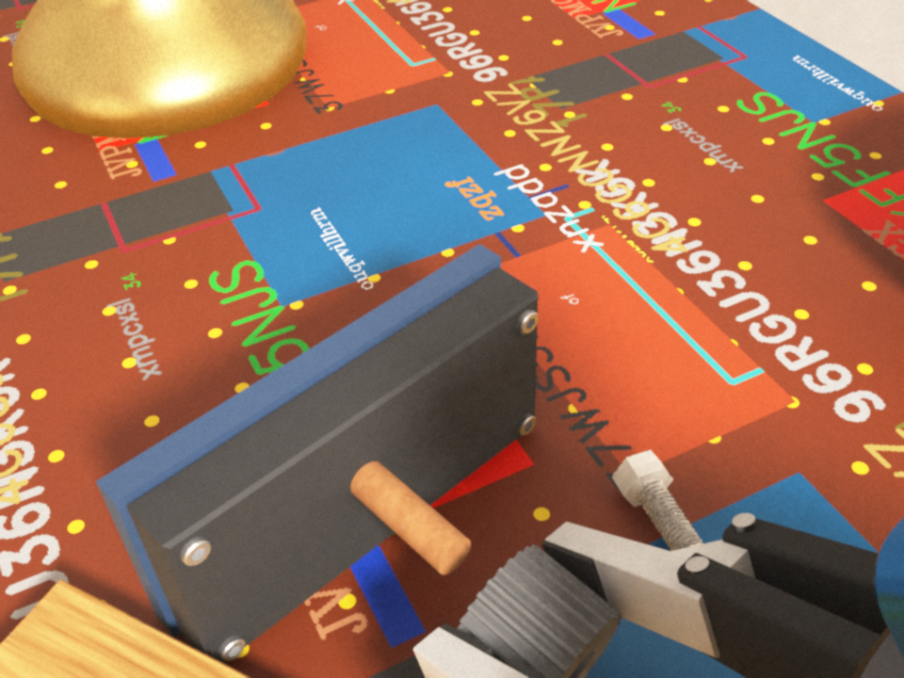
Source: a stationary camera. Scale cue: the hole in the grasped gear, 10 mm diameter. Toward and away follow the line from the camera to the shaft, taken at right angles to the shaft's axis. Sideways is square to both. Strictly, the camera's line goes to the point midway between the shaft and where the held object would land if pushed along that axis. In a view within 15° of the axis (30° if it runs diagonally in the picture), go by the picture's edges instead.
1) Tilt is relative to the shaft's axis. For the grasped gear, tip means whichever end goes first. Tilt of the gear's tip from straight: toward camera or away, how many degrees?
Toward, 9°
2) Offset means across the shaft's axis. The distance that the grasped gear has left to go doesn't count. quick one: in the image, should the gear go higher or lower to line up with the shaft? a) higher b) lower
a
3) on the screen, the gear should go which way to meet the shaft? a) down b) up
b
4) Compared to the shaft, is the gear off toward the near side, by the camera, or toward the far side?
Toward the far side, 1 mm.
